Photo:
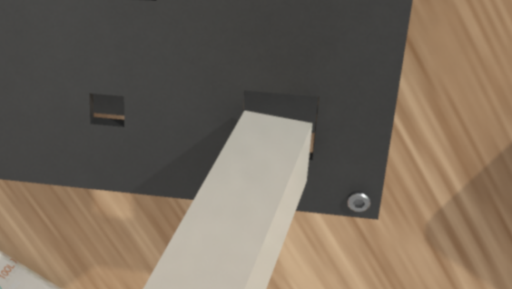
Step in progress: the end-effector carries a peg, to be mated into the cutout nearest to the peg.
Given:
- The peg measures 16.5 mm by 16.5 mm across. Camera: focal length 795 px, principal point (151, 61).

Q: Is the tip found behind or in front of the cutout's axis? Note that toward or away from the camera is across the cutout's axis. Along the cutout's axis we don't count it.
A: behind

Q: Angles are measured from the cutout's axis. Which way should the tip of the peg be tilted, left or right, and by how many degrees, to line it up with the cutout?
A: Left, 11.5 degrees

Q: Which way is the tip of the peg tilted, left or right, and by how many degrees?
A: Right, 11.5 degrees

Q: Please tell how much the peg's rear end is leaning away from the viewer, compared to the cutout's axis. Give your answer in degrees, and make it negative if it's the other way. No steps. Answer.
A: 0.9
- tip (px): (275, 146)
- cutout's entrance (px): (278, 125)
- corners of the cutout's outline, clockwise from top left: (244, 90), (319, 96), (312, 160), (240, 153)
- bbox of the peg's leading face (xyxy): [241, 110, 312, 181]
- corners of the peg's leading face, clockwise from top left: (244, 110), (312, 123), (306, 181), (241, 167)
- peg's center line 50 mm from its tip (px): (213, 279)
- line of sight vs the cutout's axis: 30.1°
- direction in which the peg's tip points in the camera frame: [0.37, -0.42, 0.83]
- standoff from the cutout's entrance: 4 mm
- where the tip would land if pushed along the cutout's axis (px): (276, 137)
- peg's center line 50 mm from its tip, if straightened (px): (266, 285)
